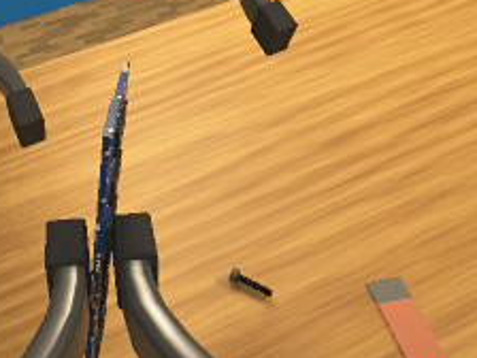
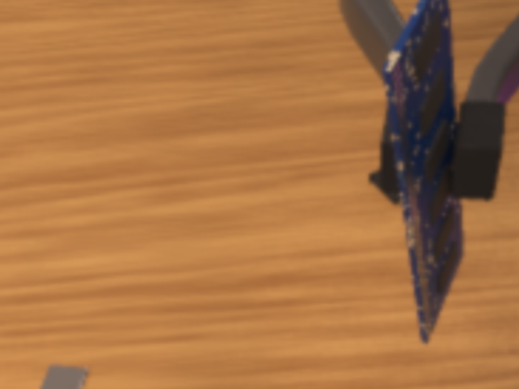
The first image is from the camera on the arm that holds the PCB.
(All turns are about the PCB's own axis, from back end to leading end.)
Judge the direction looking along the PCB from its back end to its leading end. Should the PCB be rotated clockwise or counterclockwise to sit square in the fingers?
counterclockwise
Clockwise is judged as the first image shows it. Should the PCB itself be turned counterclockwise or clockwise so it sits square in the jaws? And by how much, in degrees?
7° counterclockwise
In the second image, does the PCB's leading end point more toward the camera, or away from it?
toward
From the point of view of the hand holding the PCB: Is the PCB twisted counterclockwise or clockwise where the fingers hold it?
clockwise
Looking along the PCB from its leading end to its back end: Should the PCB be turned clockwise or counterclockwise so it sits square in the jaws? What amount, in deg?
7° clockwise
